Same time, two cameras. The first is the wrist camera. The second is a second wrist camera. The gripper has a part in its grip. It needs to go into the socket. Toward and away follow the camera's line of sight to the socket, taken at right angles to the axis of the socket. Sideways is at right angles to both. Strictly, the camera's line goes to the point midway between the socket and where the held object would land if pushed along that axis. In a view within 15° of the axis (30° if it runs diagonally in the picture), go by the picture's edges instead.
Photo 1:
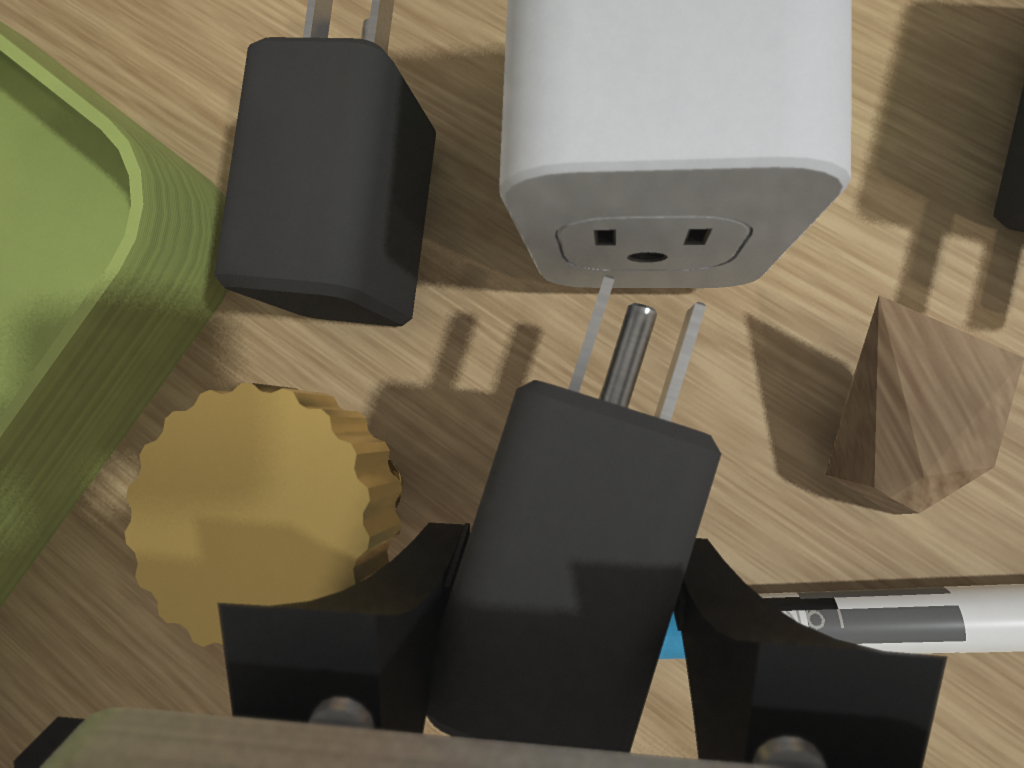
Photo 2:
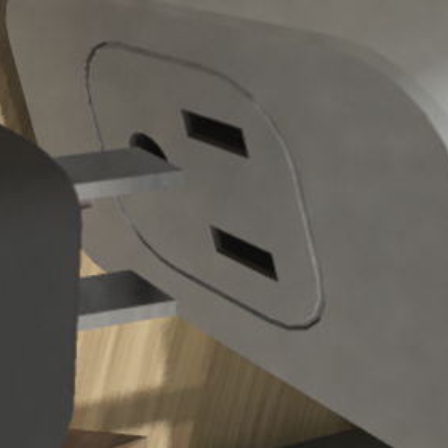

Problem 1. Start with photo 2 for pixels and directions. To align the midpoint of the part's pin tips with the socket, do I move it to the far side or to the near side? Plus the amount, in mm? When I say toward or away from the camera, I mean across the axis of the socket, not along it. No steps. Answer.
Far side, 0.1 mm
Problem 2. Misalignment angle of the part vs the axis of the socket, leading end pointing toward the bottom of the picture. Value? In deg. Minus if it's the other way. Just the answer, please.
12.7
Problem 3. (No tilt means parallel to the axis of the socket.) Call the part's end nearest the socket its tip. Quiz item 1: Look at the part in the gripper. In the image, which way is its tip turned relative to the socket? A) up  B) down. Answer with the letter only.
B
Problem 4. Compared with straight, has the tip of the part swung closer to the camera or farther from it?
farther
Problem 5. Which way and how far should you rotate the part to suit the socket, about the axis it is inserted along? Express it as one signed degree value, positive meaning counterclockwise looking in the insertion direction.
+4.2°
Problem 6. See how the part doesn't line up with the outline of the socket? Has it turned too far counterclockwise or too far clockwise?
clockwise
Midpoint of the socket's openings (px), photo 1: [648, 247]
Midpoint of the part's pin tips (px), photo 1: [648, 300]
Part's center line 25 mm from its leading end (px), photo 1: [597, 461]
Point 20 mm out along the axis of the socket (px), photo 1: [645, 381]
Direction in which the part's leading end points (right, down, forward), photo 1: [0.31, -0.95, 0.04]
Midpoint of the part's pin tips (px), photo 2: [123, 207]
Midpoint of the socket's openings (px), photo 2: [189, 177]
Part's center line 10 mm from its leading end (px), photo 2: [33, 220]
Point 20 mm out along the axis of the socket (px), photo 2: [16, 252]
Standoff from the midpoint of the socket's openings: 8.0 mm
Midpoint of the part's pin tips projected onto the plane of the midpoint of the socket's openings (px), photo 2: [190, 178]
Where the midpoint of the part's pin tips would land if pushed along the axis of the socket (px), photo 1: [649, 247]
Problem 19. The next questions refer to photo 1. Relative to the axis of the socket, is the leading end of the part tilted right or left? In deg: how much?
Right, 15.4 deg
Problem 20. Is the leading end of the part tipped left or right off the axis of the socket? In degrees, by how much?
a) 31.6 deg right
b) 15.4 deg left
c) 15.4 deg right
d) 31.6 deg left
c
